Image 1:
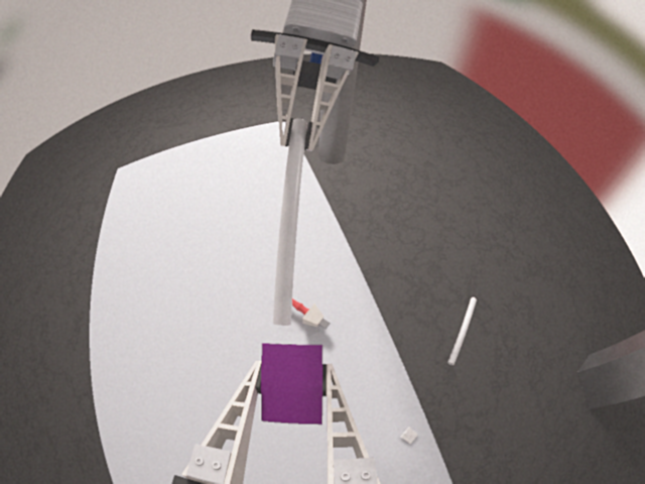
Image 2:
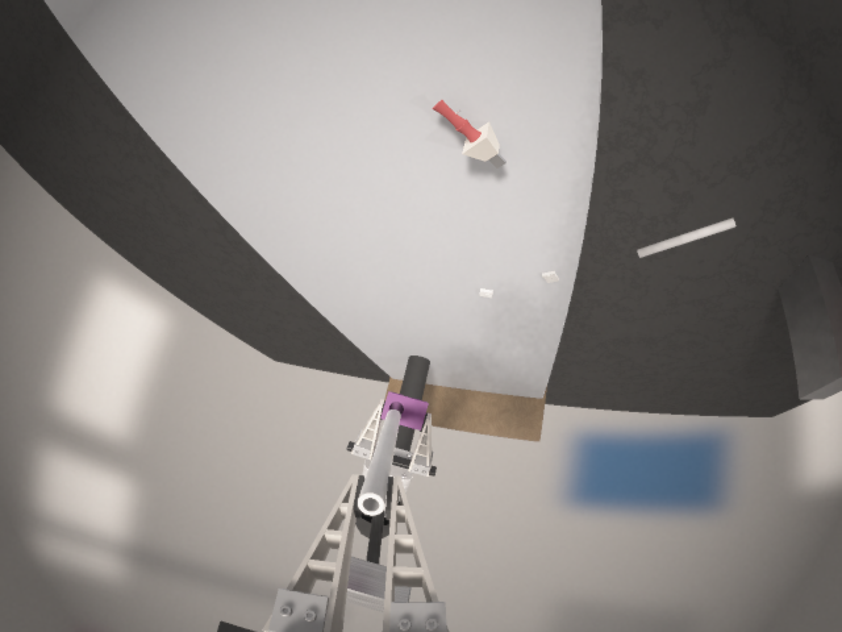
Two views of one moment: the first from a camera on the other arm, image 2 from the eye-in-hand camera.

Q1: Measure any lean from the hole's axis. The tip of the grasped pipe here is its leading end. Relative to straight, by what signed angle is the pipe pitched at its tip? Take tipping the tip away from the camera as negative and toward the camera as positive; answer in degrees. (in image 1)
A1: -12°
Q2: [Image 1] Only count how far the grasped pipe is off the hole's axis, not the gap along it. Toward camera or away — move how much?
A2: 5 mm away from the camera.
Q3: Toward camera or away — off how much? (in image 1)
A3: 5 mm toward the camera.
